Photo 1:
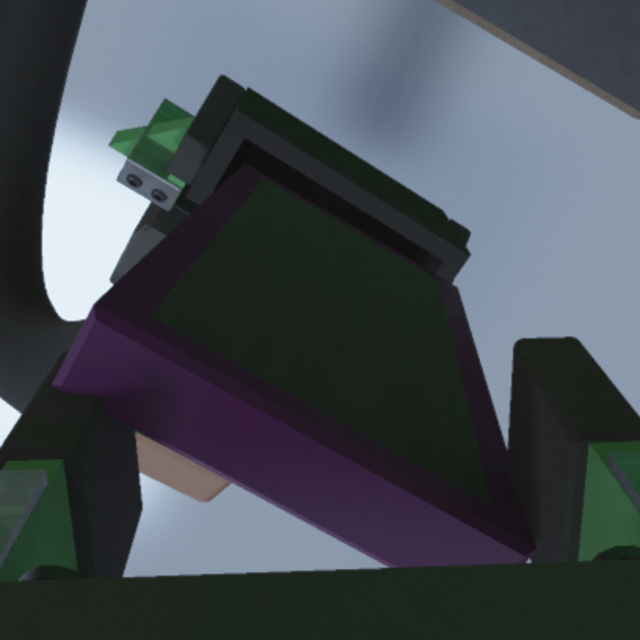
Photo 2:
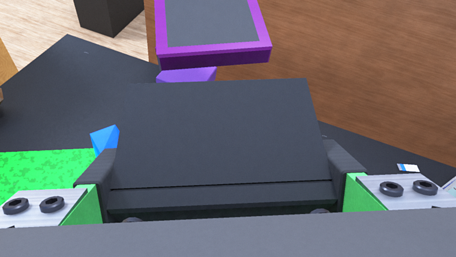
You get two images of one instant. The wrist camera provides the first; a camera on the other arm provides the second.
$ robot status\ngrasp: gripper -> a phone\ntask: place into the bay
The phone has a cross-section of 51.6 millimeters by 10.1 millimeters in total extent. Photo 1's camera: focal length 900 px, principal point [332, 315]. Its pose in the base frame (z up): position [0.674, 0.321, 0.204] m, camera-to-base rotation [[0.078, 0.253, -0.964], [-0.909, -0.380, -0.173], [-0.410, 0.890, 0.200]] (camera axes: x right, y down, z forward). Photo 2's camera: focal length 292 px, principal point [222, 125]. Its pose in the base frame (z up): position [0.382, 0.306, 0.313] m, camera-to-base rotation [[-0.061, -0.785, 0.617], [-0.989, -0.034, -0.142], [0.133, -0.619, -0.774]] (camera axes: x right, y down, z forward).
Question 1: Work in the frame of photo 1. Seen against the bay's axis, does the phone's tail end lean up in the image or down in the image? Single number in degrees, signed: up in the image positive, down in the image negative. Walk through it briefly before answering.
Tip at [341, 245]
50 mm back along its center line: [327, 315]
If it were straight, that would be at [354, 330]
The difference has a component of 15.4 px up in the image
At about 5.9 px/mm, that's 15.4 / 5.9 = 2.6 mm
Its tail end leans asin(2.6 / 50) = 3° that way, so its tip points down in the image
=> +3
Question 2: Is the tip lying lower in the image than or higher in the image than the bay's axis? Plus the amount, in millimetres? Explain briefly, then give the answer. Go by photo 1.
Tip at [341, 245], bay at [330, 226]
Gap along the axis ≈ 24.4 mm
Pushed straight in, it lands at [336, 217]
Its miss has a component of 9.1 px up in the image
Scale that way ≈ 4.11 px/mm
Offset = 9.1 / 4.11 = 2.2 mm
=> Higher, 2.2 mm
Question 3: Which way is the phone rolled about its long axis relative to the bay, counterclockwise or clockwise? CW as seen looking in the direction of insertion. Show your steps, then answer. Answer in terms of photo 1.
Across its tip, its midline runs from [238, 186] to [440, 303]
Matched to the bay, that would run from [241, 181] to [438, 307]
So it's rolled about 2° counterclockwise
=> Counterclockwise
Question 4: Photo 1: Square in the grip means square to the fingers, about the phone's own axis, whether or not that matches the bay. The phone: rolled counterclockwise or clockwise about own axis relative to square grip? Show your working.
Across its tip, its midline runs from [238, 186] to [440, 303]
Square in the fingers, that would run from [225, 246] to [458, 244]
So it's rolled about 31° clockwise
=> Clockwise
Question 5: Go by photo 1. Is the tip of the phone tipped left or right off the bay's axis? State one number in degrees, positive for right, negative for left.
+5
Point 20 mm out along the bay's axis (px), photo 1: [333, 249]
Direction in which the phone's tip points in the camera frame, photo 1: [0.05, -0.29, 0.95]
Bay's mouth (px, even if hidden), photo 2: [217, 99]
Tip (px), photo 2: [215, 60]
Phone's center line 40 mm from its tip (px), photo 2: [205, 5]
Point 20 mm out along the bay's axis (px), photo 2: [216, 63]
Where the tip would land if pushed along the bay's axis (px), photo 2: [217, 103]
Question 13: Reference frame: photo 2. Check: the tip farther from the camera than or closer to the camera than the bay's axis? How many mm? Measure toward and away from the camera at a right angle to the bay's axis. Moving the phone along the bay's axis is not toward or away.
Farther, 2.6 mm
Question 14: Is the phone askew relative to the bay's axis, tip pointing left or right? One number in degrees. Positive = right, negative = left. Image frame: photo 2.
+6
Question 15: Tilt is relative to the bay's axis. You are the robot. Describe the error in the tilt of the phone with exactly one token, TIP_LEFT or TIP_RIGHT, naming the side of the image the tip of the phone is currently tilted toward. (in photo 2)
TIP_RIGHT
